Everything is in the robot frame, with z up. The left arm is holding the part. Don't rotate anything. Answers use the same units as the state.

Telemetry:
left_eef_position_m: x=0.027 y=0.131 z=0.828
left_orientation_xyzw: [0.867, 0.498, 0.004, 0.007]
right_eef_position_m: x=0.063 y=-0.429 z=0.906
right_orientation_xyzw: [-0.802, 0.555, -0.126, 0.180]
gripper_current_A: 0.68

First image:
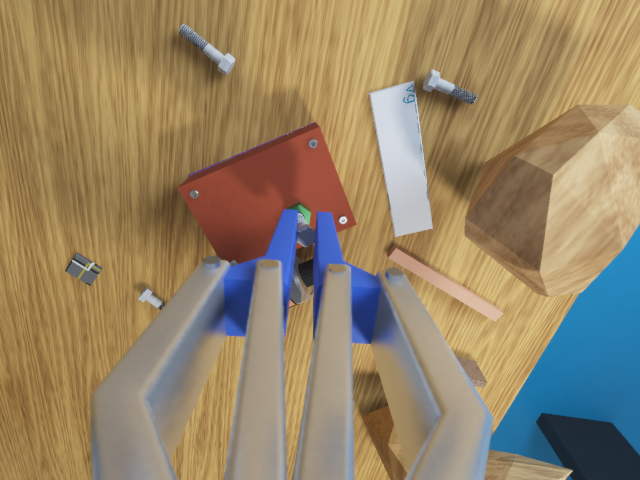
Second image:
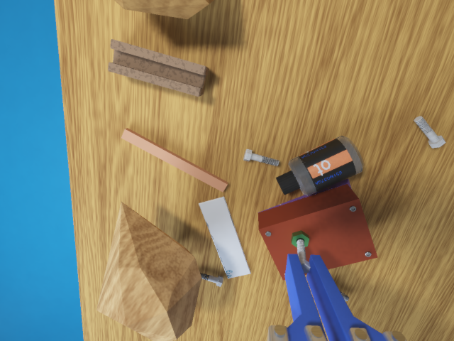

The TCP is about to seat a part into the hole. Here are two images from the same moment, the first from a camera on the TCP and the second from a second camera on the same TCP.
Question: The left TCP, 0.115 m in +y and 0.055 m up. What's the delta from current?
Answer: x=0.000 y=0.115 z=0.055
